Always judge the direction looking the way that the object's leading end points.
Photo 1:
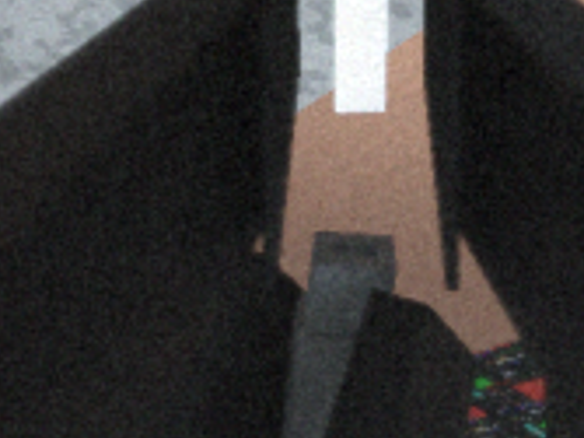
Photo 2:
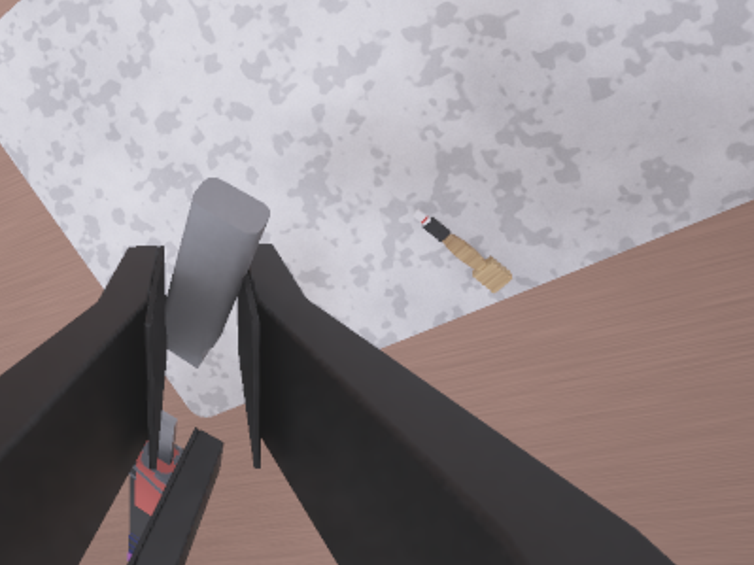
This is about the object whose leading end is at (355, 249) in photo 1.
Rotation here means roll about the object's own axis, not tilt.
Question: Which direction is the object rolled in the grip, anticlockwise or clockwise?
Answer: Clockwise
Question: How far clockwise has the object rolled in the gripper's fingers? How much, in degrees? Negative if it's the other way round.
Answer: 31.0
